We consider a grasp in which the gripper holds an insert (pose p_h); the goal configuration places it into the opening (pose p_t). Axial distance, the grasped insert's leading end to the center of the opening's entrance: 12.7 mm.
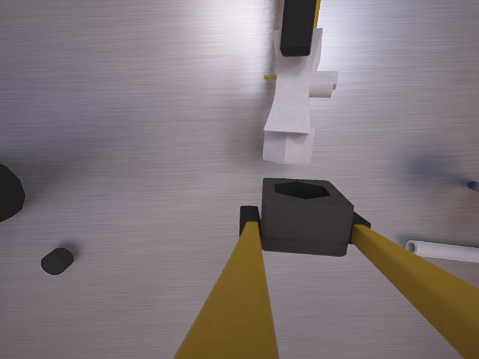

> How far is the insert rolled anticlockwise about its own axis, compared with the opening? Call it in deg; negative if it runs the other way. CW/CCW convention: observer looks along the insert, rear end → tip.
-12

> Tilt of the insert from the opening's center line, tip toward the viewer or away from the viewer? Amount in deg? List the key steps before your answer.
If it were straight, the insert would be seen about 80° from end-on
It's seen about 83° from end-on
Its rear end leans 83 - 80 = 3° away from the viewer, so its tip points toward the viewer
Answer: 3° toward

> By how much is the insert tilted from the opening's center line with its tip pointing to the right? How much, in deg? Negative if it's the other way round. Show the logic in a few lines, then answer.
Tip at (287, 161)
50 mm back along its center line: (297, 65)
If it were straight, that would be at (294, 64)
The difference has a component of 3.5 px to the right
At about 2.0 px/mm, that's 3.5 / 2.0 = 1.8 mm
Its rear end leans asin(1.8 / 50) = 2° that way, so its tip points to the left
Answer: -2

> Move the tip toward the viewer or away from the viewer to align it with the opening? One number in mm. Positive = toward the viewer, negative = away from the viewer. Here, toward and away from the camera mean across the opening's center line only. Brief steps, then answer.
Tip at (287, 161), opening at (300, 189)
Gap along the axis ≈ 12.7 mm
Pushed straight in, it lands at (285, 182)
Its miss has a component of 5.5 px away from the viewer
Scale that way ≈ 0.5 px/mm
Offset = 5.5 / 0.5 = 11.0 mm
Answer: +11.0

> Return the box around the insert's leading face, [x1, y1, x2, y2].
[264, 157, 309, 164]

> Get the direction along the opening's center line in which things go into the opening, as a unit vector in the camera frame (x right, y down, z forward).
[-0.02, 0.96, 0.27]

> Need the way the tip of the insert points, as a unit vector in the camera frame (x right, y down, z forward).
[-0.07, 0.97, 0.22]

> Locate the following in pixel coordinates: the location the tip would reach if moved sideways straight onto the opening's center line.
(302, 165)
